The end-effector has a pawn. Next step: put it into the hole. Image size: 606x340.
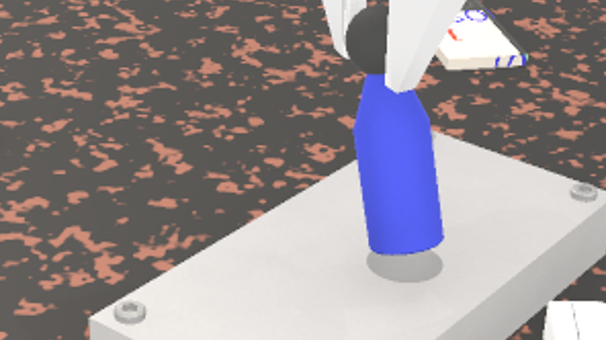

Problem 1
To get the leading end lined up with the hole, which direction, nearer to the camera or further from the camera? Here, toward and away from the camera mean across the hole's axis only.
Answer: Further
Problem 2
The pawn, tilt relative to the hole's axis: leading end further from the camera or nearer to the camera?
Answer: Nearer
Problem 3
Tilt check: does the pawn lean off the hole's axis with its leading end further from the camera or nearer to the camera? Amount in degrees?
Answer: 13.9 degrees nearer
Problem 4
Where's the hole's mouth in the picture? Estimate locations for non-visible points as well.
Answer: [404, 262]
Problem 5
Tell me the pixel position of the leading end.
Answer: [406, 244]
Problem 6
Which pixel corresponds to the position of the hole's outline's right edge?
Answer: [442, 265]
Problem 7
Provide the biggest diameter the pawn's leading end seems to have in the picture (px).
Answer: 70
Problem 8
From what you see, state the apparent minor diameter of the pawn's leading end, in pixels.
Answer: 19
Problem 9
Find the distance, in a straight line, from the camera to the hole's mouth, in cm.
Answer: 28.3 cm
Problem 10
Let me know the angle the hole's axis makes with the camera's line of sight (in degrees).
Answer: 59.1
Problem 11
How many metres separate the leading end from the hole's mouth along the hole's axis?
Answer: 0.007 m
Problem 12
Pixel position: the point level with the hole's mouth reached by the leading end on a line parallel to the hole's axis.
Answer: [404, 276]
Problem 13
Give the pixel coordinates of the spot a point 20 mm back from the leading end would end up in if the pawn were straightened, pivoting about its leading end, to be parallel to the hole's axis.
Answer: [414, 154]
